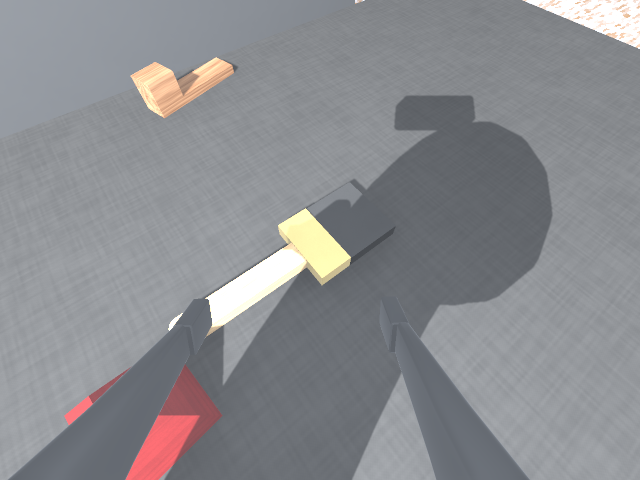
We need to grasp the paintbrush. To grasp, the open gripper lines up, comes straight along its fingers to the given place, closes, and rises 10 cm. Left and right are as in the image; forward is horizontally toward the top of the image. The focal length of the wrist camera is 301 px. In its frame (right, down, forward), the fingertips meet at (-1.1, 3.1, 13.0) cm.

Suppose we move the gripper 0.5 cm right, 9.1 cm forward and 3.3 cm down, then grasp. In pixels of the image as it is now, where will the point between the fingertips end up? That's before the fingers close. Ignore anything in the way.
(311, 193)

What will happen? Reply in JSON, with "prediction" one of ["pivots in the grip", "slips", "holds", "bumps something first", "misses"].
{"prediction": "misses"}
